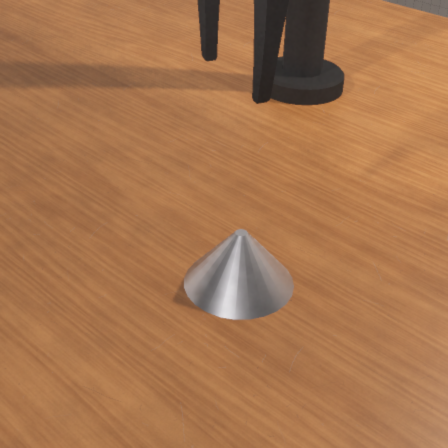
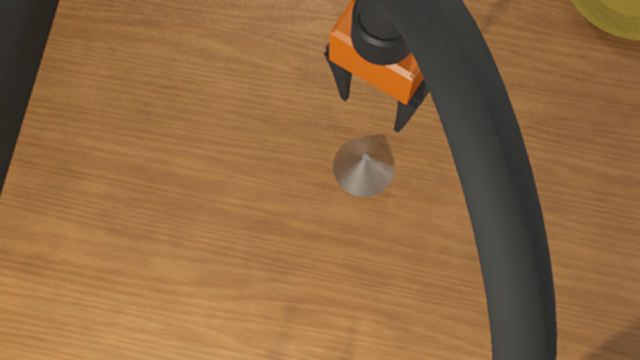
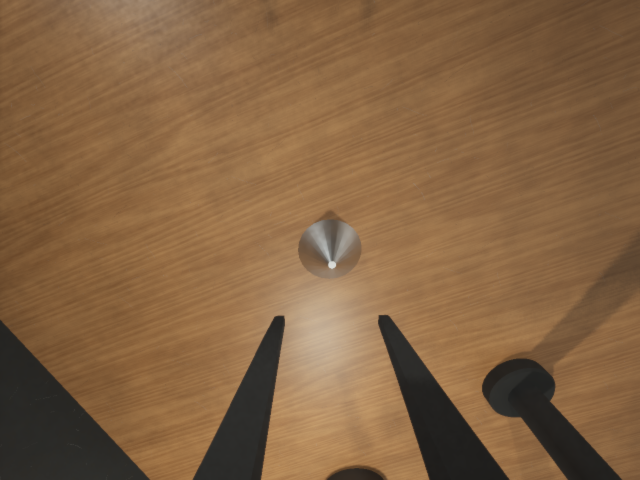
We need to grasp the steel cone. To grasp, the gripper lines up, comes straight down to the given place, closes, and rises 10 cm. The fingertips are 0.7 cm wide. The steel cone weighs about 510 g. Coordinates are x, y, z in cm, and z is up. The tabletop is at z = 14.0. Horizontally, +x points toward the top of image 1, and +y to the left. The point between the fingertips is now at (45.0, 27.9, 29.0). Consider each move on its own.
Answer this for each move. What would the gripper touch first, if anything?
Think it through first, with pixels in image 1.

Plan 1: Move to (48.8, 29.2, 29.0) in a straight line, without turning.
Path of the gripper's tip: (233, 79) to (210, 53)
Height above the table: 15.0 cm to 15.0 cm
Nothing is in the way.
Answer: Nothing

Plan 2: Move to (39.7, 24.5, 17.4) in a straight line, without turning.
Path of the gripper's tip: (233, 79) to (286, 310)
Height above the table: 15.0 cm to 3.4 cm
Nothing is in the way.
Answer: Nothing
